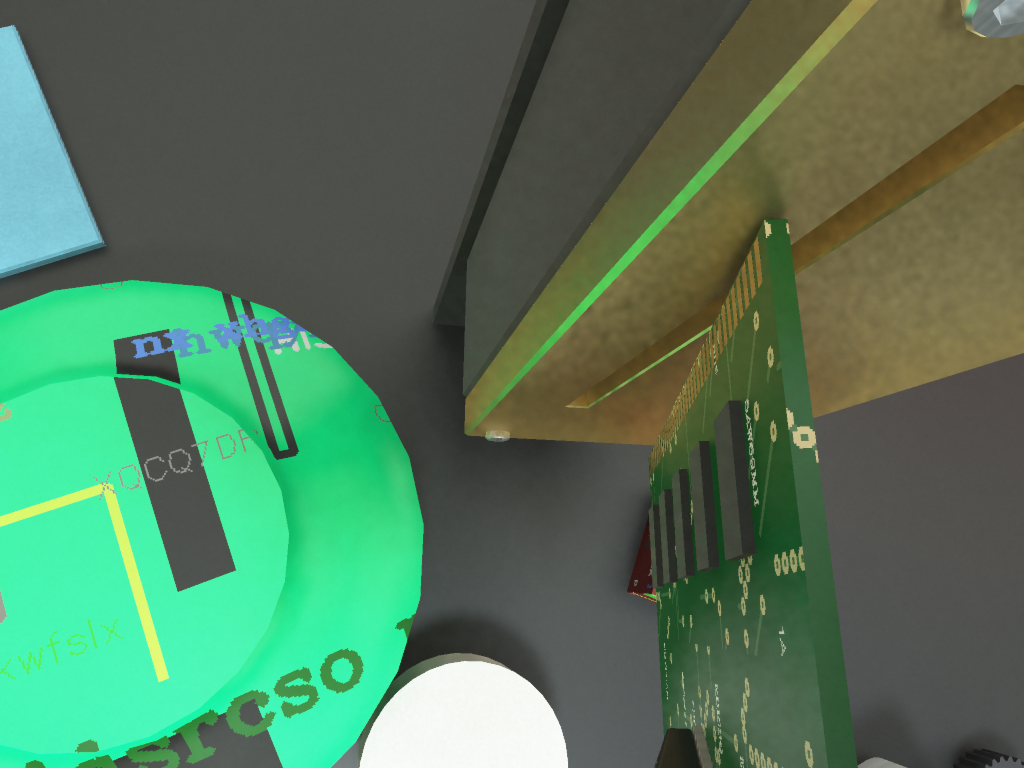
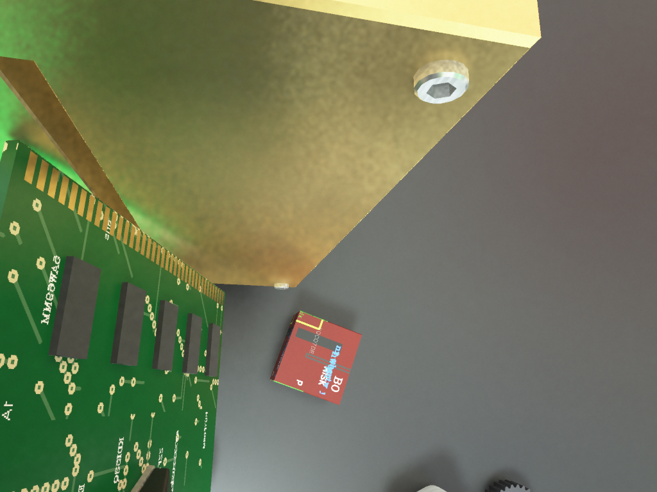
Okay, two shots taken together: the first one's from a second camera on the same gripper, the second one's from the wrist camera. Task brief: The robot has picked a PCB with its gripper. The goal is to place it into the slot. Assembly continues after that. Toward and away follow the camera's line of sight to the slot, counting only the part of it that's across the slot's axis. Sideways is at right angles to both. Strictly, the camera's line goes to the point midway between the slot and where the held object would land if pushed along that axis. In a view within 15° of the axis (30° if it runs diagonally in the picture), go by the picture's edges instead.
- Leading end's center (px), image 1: (688, 387)
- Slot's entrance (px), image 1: (692, 329)
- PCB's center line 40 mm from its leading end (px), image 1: (715, 752)
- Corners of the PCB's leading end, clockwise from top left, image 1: (757, 230), (780, 229), (659, 454), (649, 454)
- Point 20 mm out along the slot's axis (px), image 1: (701, 525)
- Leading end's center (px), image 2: (161, 248)
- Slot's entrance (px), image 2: (117, 210)
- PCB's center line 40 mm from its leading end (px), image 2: (133, 482)
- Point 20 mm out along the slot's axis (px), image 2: (101, 336)
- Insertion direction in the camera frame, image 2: [0.02, -0.97, 0.24]
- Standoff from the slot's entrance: 3 mm
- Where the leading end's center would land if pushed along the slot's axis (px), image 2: (163, 233)
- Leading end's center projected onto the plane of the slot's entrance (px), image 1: (687, 364)
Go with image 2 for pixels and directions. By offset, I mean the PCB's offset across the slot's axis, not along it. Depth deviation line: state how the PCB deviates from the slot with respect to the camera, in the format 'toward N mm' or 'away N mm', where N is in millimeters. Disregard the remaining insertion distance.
away 12 mm
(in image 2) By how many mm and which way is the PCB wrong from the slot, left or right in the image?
8 mm right
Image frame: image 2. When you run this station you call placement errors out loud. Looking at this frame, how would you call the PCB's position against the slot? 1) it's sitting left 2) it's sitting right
2
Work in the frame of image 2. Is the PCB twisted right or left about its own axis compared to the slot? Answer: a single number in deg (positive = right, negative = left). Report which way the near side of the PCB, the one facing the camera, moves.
-16.7
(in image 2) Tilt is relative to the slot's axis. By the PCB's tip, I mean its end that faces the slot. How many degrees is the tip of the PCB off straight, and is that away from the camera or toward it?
3.9°, away from the camera
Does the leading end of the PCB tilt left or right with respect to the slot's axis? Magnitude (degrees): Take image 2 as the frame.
Right, 0.9°
